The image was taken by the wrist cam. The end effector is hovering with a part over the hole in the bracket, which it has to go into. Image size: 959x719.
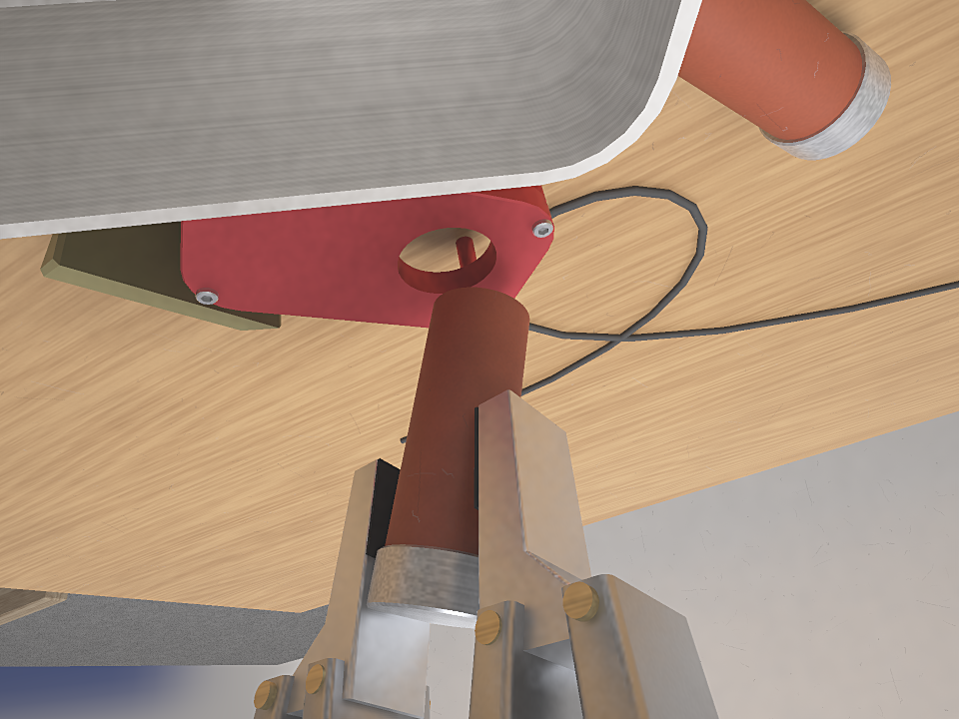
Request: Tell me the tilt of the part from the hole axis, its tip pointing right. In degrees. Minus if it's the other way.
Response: 17

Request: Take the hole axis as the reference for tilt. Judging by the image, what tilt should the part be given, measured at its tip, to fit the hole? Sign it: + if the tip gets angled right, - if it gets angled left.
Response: -17°

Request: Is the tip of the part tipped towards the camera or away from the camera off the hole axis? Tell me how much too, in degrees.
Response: 1 degree towards

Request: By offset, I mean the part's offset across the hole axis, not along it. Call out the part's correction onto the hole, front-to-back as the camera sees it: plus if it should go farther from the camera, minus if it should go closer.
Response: -8 mm

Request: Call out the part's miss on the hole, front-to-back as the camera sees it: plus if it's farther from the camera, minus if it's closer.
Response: +8 mm
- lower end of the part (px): (481, 315)
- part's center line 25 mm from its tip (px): (465, 415)
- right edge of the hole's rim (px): (496, 253)
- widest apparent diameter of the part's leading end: 97 px
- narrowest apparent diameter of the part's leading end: 51 px
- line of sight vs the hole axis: 50 degrees
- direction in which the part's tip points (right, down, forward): [0.13, -0.88, 0.46]

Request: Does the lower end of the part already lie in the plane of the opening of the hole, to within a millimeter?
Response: no
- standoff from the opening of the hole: 0.011 m
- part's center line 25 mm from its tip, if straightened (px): (500, 412)
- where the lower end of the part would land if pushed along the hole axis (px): (473, 278)
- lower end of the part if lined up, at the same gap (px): (454, 300)
